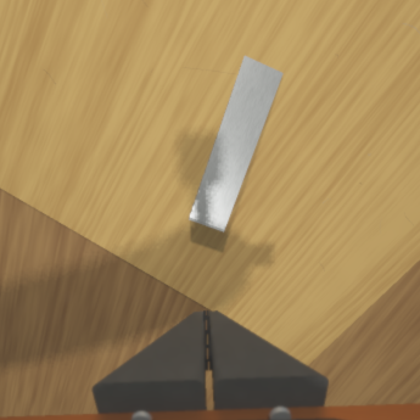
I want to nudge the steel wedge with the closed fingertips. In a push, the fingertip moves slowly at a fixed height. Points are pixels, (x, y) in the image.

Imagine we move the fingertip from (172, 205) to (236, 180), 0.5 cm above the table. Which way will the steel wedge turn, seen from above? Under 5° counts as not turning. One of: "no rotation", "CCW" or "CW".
CCW

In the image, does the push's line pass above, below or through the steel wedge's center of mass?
Below it

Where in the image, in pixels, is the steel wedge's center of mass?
(225, 169)

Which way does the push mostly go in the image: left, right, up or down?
right
